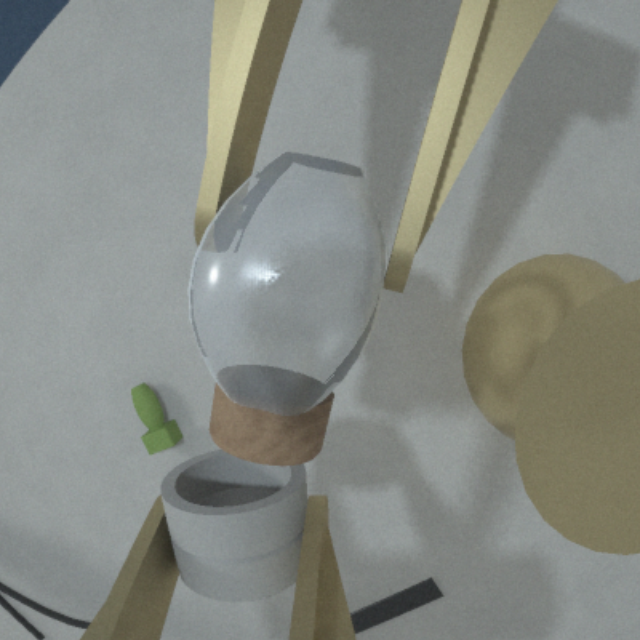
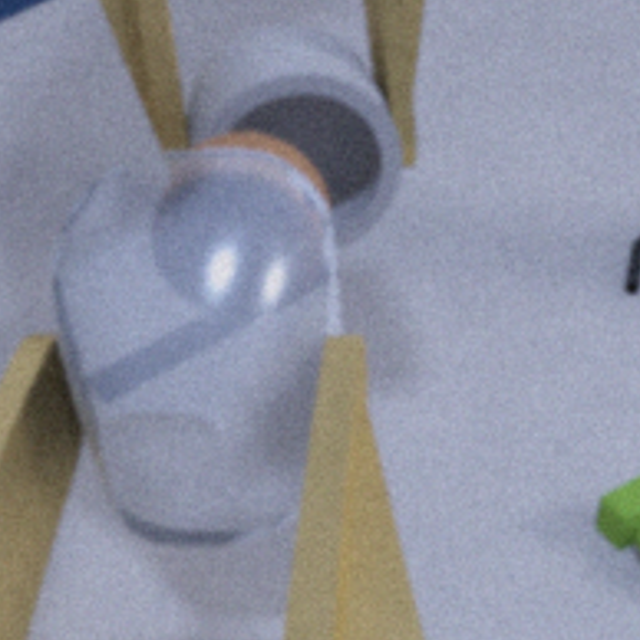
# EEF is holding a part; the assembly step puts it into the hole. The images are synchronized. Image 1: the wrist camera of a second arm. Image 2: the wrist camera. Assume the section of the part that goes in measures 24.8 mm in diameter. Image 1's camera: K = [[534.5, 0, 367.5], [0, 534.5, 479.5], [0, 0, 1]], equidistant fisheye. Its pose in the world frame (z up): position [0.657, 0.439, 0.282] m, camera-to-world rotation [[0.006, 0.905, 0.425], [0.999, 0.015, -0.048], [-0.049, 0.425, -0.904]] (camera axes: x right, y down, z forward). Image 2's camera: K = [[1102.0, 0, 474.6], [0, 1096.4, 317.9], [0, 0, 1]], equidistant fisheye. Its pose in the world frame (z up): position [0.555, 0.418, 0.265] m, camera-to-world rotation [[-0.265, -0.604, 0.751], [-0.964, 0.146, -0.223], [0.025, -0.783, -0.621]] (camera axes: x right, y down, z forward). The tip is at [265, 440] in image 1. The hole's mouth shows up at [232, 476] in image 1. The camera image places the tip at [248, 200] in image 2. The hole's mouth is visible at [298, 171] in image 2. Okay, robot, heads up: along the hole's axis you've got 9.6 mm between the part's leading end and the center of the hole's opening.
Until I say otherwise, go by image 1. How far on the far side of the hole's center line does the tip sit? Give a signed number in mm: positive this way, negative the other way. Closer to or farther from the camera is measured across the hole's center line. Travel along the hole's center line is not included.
-3.8
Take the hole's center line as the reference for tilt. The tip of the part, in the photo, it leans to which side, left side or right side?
left
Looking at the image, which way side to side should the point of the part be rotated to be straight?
Right
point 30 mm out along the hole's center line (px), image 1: [217, 348]
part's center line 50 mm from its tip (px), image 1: [315, 205]
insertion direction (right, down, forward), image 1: [0.01, 0.89, 0.46]
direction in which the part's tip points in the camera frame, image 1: [-0.24, 0.87, 0.43]
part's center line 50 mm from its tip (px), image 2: [185, 431]
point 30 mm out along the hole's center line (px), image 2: [328, 272]
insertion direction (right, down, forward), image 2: [-0.27, -0.57, 0.78]
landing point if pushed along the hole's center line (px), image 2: [243, 171]
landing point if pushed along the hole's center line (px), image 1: [269, 480]
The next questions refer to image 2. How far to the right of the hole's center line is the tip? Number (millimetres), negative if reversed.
-8.7
